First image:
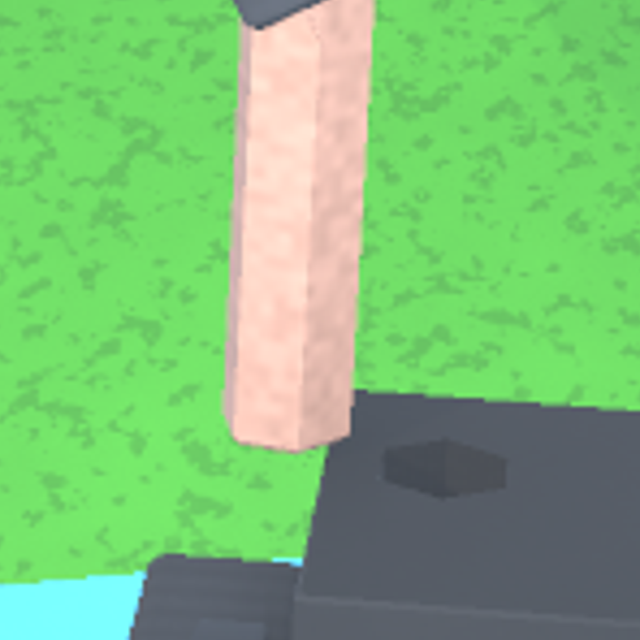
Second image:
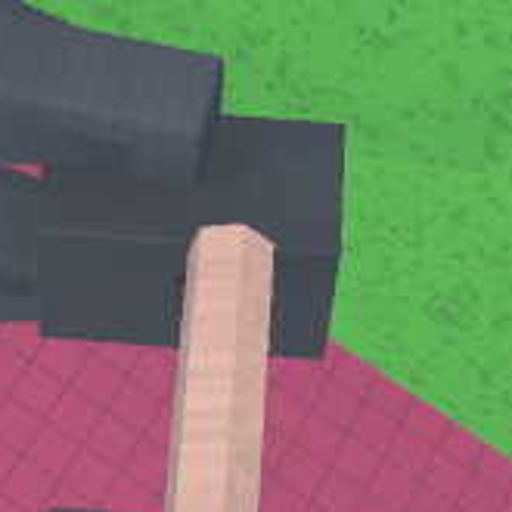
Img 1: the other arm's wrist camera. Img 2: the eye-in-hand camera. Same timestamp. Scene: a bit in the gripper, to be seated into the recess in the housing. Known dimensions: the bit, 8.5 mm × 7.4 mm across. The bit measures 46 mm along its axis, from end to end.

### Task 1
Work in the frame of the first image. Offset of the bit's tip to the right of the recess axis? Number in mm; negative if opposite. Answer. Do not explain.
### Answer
-10.1
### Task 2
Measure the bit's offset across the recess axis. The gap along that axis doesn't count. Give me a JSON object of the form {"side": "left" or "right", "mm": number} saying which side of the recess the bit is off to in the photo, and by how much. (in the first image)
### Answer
{"side": "left", "mm": 10.1}
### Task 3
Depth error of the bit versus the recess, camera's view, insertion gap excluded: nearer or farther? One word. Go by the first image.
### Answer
farther
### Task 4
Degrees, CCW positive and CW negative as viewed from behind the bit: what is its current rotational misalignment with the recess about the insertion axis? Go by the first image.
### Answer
16°
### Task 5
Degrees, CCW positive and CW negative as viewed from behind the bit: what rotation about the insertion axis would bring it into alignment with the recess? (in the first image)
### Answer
-16°
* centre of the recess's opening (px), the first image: (444, 468)
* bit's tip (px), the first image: (285, 430)
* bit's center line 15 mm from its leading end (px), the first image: (297, 203)
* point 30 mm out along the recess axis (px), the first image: (474, 4)
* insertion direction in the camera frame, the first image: [-0.06, 0.98, 0.21]
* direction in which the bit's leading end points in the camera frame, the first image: [-0.06, 0.98, 0.21]
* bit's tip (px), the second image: (231, 242)
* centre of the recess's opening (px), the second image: (217, 285)
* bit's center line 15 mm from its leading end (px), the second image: (220, 381)
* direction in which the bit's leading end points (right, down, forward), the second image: [0.08, -0.76, 0.65]
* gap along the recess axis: 1.3 mm
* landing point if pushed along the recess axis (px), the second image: (232, 231)
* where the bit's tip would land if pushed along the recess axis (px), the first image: (284, 449)
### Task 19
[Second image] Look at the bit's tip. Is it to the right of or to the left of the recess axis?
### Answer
right
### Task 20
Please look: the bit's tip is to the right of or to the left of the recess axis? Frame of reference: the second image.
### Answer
right
